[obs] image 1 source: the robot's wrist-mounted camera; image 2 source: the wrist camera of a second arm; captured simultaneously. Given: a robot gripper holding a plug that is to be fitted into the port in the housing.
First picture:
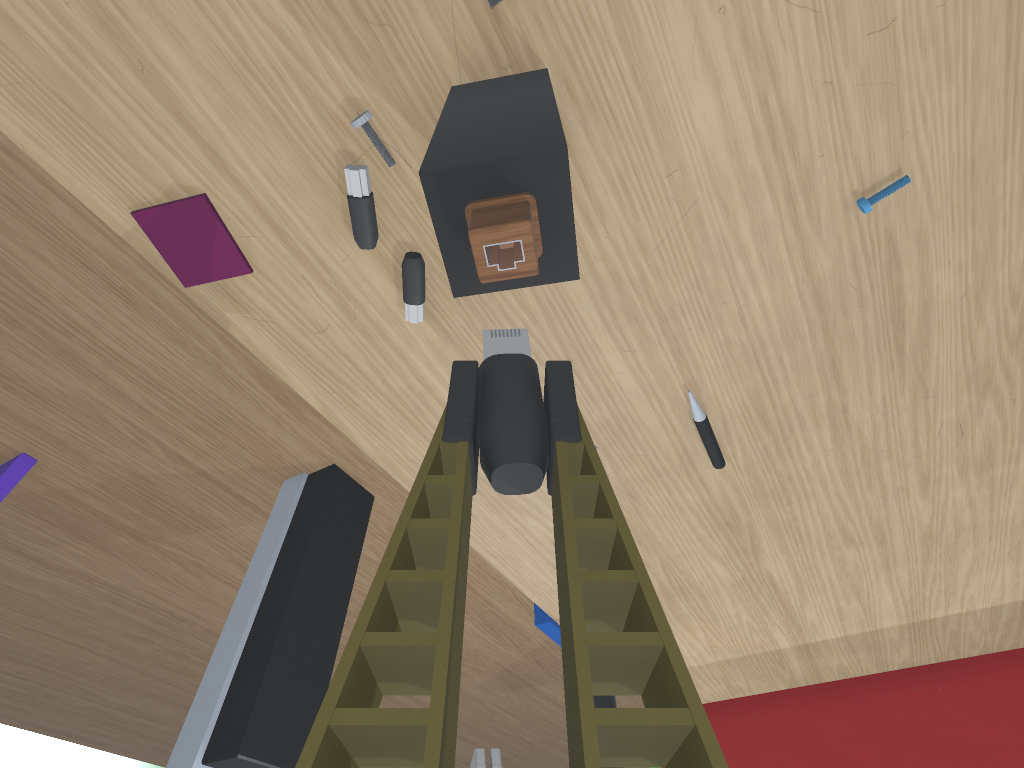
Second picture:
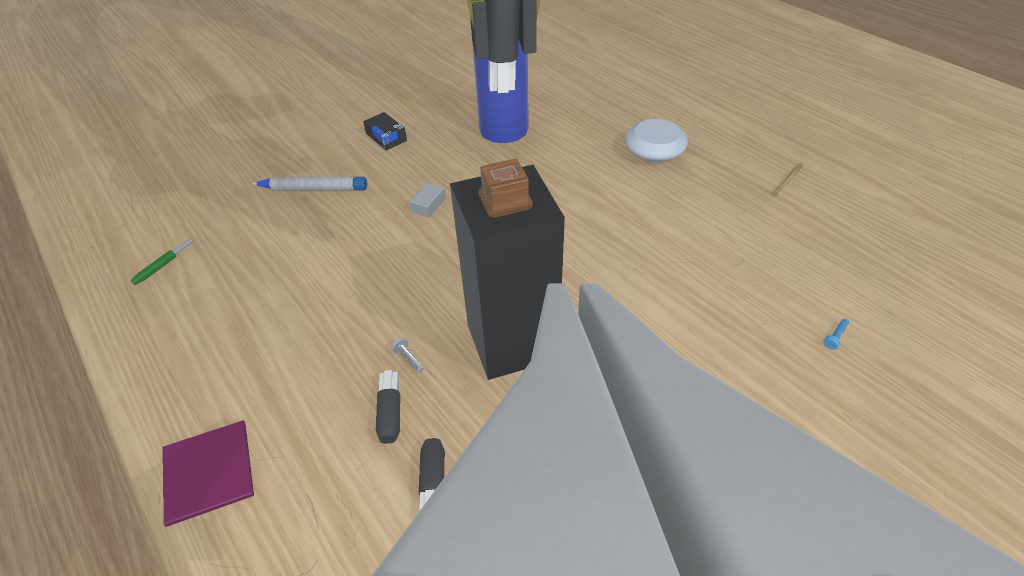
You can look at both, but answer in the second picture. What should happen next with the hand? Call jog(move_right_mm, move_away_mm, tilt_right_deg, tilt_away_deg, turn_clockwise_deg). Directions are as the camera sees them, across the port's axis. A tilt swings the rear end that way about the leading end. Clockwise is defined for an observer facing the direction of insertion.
jog(-0.7, -0.5, -3, -2, -10)
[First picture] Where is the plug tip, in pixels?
[505, 339]
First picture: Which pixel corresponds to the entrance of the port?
[504, 253]
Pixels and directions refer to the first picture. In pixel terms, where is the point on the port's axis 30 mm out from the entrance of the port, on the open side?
[503, 302]
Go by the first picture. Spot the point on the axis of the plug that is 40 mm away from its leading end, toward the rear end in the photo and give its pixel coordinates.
[514, 450]
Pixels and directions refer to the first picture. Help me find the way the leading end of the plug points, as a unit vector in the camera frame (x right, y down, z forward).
[-0.06, -0.63, 0.77]
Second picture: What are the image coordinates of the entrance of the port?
[504, 172]
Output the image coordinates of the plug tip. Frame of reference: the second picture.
[501, 87]
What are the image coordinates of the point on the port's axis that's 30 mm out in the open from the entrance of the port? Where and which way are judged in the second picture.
[501, 122]
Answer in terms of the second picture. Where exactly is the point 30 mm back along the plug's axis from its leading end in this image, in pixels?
[502, 23]
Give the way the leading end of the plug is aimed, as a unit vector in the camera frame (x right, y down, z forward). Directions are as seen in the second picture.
[-0.01, 0.71, 0.71]
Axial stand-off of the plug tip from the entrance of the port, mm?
48.6 mm
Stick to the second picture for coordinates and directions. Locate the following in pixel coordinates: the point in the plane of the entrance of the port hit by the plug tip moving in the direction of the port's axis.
[505, 172]
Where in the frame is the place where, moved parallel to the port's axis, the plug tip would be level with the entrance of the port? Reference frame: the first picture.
[506, 252]
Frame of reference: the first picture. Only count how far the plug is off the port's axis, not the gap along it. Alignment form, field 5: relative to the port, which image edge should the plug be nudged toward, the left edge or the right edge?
Left edge
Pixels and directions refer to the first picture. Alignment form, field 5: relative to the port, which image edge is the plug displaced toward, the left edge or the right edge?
Right edge
